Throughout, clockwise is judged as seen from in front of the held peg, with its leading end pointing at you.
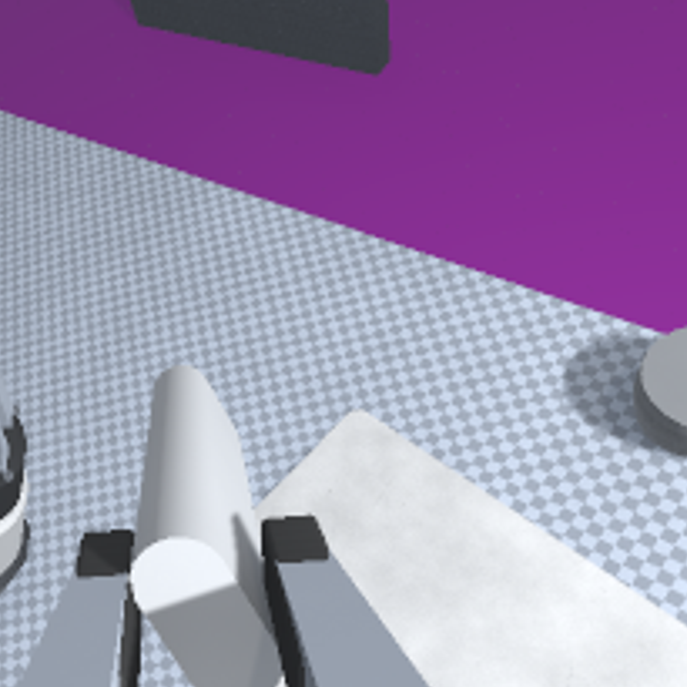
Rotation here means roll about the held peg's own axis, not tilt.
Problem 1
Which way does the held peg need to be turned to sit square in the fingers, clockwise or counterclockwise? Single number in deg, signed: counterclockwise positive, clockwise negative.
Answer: 24.8
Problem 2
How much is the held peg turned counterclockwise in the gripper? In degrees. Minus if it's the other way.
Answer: -24.8
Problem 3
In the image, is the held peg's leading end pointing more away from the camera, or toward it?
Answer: away
